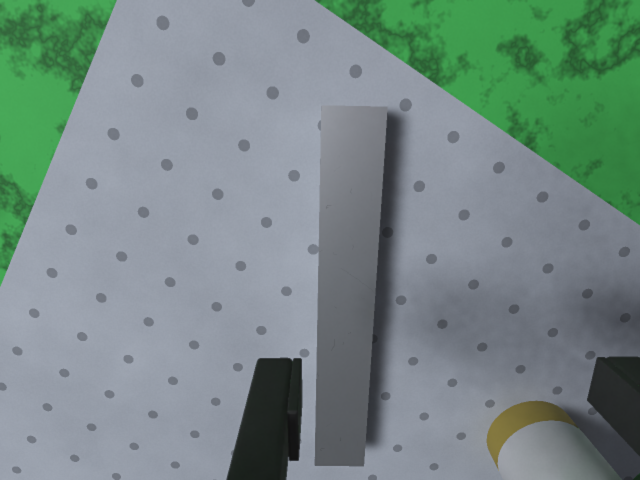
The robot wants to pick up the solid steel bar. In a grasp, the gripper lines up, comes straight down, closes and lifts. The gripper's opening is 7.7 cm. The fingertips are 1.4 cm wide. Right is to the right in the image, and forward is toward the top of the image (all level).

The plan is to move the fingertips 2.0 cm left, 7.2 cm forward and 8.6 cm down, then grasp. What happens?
It swings in the fingers, since they grip too far from its center of mass.
